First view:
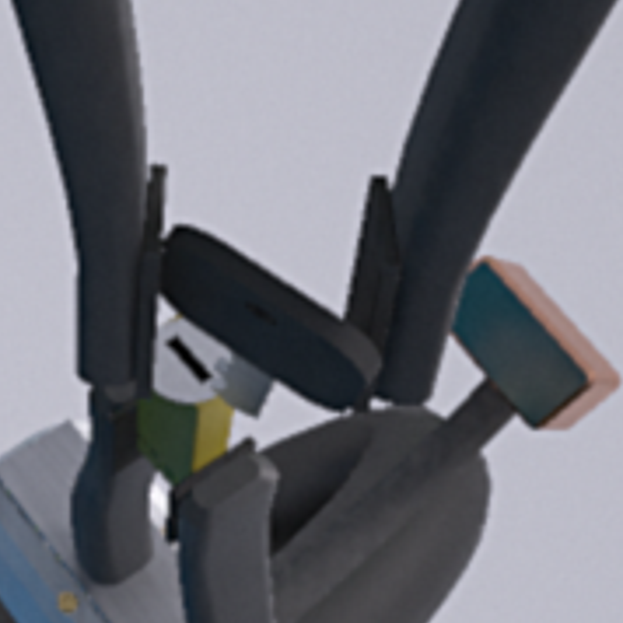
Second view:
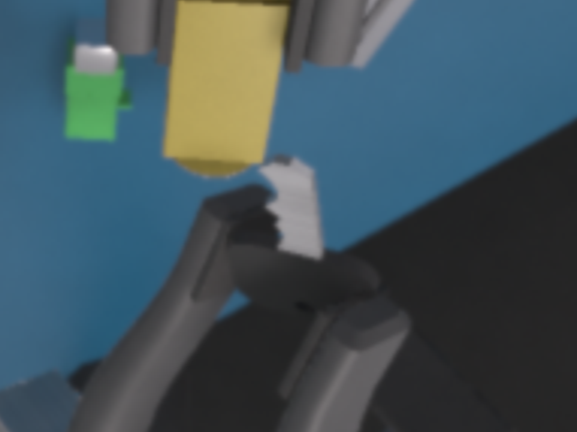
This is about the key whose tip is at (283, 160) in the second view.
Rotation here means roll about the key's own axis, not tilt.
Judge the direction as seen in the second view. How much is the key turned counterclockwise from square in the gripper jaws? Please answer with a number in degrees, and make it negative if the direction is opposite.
+31
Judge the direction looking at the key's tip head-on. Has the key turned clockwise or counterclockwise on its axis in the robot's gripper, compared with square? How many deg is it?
31 deg counterclockwise
